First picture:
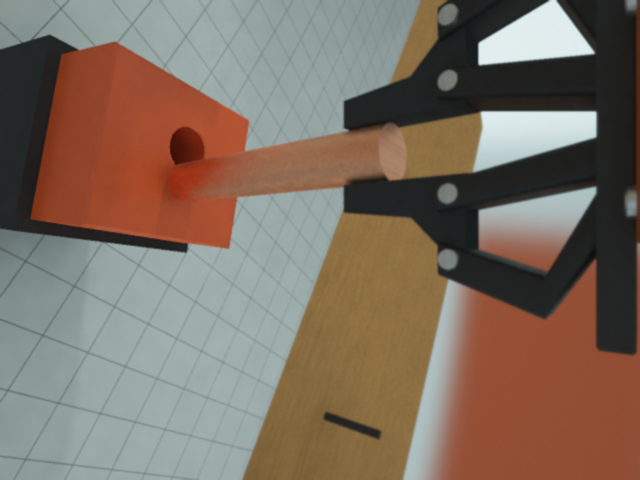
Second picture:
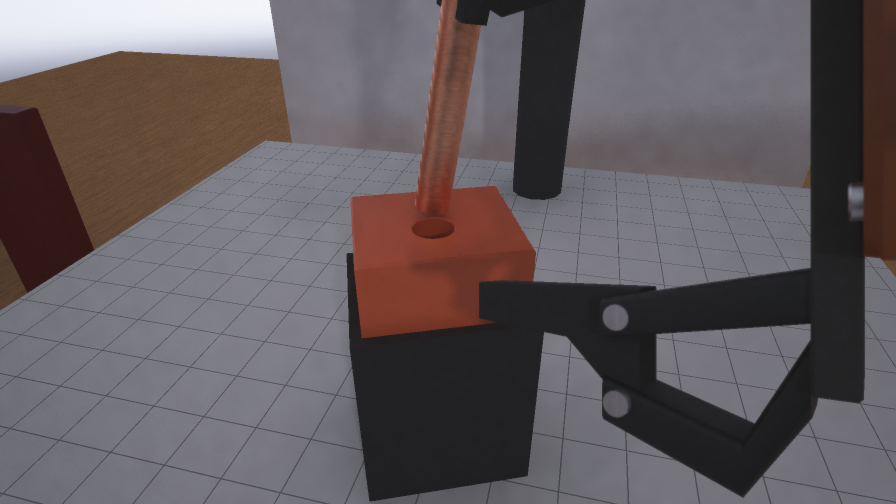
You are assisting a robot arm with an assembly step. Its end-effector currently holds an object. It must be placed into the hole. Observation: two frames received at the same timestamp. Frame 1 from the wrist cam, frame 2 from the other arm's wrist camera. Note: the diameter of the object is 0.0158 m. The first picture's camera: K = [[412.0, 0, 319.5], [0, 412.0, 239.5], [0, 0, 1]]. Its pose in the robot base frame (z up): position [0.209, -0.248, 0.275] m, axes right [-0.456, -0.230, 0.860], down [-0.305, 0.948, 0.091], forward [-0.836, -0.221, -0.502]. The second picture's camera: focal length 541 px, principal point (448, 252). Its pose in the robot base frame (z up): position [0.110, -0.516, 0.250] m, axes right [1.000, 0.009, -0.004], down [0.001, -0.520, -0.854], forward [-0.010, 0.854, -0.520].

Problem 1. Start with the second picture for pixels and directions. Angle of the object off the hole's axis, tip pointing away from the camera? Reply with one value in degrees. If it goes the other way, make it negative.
3.0

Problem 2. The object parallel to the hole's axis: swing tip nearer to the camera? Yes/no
Yes

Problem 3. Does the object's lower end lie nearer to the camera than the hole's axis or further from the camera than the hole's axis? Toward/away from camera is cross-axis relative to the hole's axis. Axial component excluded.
Further

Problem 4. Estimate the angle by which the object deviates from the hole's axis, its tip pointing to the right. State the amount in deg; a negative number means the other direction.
-8.8
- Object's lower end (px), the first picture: (185, 182)
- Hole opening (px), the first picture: (188, 149)
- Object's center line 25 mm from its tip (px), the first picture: (224, 177)
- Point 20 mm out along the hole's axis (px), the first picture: (224, 148)
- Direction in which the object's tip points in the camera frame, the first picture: [-0.79, 0.00, 0.62]
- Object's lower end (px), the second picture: (432, 205)
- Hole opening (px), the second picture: (433, 227)
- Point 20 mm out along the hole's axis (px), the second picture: (432, 185)
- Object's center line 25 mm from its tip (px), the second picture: (439, 155)
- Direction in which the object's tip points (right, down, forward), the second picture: [-0.15, 0.82, 0.55]
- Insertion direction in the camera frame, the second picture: [0.00, 0.85, 0.52]
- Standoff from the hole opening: 3.3 mm
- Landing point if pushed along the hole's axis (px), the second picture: (432, 212)
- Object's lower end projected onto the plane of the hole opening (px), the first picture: (179, 182)

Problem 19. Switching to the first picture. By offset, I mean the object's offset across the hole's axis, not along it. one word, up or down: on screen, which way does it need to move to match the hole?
up

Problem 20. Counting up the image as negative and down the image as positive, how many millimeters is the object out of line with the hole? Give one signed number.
+13.6 mm
